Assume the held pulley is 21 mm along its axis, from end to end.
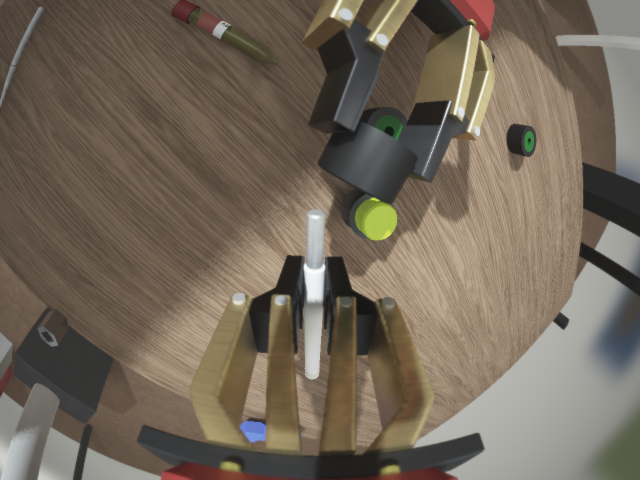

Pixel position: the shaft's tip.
x=316, y=212
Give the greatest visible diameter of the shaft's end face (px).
15 px
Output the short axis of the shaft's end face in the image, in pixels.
7 px
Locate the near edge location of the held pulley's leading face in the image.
x=361, y=191
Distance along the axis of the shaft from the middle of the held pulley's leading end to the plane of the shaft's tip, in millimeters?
8.9 mm
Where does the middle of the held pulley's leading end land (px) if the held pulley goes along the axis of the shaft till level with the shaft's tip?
x=352, y=203
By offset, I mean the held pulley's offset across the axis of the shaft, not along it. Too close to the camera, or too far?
Too far.
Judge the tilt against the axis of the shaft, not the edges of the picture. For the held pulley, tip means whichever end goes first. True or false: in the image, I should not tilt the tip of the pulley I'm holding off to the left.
True
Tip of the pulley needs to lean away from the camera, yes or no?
Yes
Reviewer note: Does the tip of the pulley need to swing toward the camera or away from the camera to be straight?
The tip needs to swing 12° away from the camera.
